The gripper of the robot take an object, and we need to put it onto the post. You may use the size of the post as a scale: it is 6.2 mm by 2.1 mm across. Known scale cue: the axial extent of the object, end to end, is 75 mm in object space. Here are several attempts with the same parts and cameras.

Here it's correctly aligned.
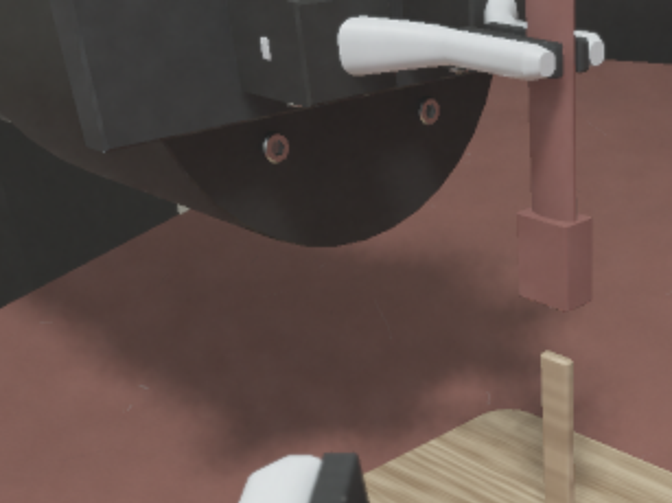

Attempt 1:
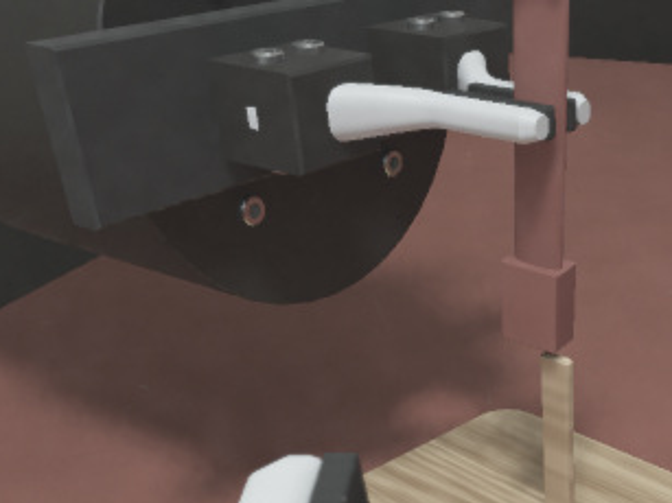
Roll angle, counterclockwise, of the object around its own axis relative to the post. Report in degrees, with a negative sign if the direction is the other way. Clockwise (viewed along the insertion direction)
12
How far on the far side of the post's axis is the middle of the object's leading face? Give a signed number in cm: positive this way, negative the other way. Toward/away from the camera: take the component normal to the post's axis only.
0.2
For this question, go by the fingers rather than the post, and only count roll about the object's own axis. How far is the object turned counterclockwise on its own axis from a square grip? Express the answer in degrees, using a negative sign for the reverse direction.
4

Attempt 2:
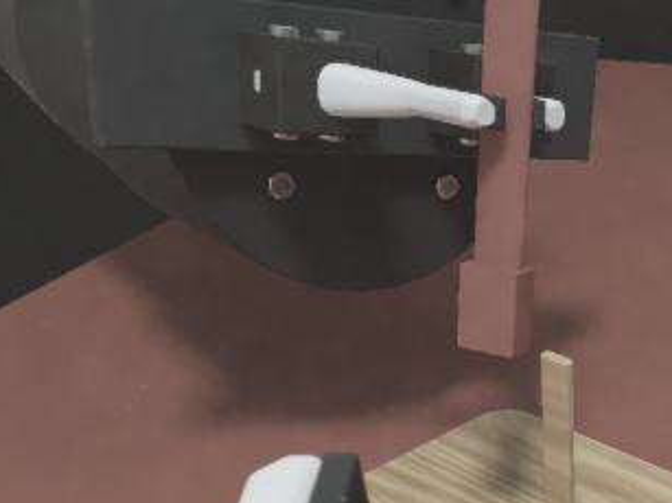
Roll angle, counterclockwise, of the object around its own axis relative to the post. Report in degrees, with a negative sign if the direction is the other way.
15
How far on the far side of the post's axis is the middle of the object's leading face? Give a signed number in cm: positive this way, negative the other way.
0.0
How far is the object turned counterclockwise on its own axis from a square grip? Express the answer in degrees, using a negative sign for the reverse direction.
28

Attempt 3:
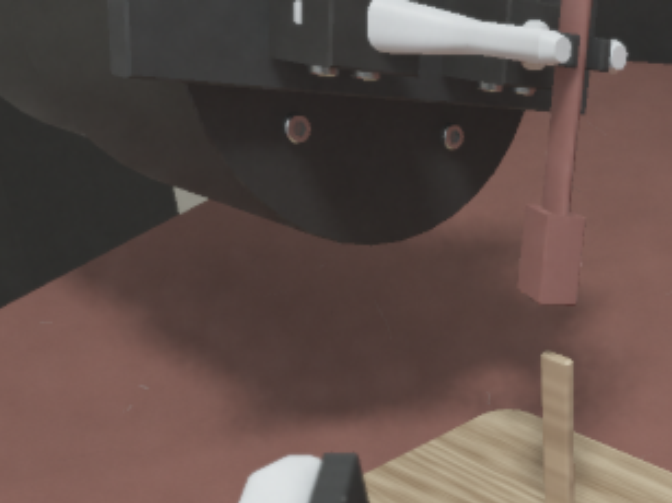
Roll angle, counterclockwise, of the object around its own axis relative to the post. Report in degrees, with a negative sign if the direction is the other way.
-27
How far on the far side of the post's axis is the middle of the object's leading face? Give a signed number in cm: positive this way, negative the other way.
0.0
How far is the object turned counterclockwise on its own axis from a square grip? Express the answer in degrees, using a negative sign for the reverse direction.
-23

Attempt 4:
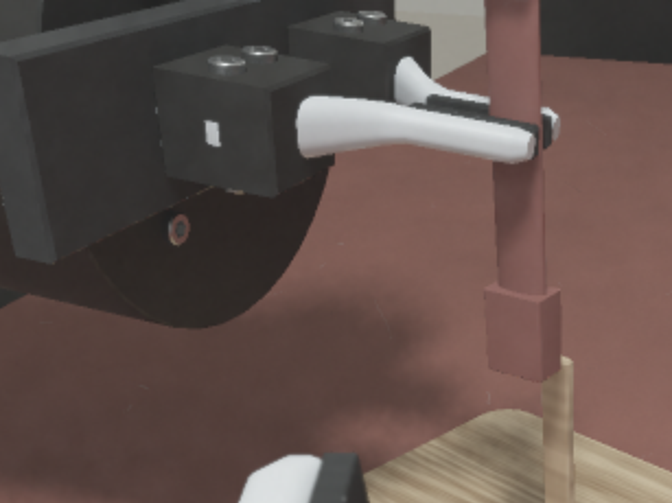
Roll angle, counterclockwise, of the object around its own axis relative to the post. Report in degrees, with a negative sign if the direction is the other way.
9
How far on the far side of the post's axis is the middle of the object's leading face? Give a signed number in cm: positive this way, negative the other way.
-0.5
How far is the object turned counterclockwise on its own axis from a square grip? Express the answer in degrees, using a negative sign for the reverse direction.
-14

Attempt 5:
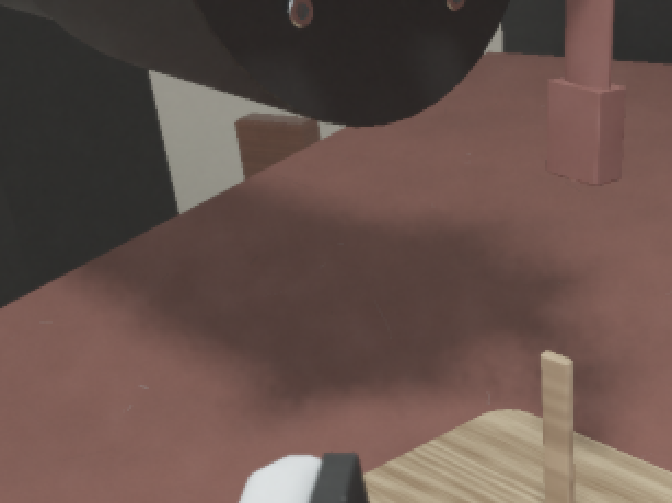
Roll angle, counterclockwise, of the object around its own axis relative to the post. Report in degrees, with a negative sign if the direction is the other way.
0
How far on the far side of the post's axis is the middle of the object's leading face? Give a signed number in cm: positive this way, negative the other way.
0.7

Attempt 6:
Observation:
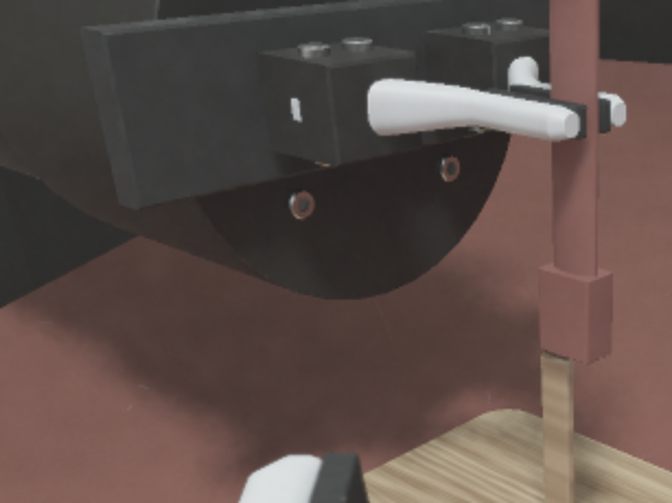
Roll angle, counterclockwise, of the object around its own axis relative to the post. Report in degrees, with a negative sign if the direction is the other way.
0
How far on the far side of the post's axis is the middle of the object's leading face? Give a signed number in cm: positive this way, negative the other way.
-0.3
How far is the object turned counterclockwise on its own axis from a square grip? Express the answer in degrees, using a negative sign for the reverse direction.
0

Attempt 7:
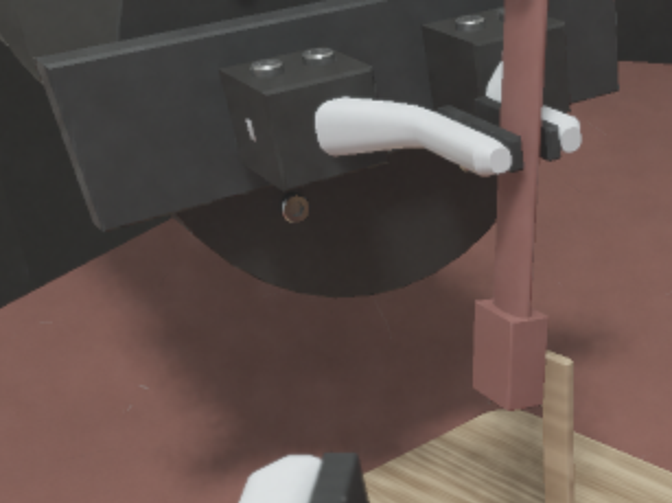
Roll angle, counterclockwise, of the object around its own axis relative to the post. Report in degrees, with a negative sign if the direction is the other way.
-14
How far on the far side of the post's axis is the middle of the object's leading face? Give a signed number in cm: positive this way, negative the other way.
-1.8
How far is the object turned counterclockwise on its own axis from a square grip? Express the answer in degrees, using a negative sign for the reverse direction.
0
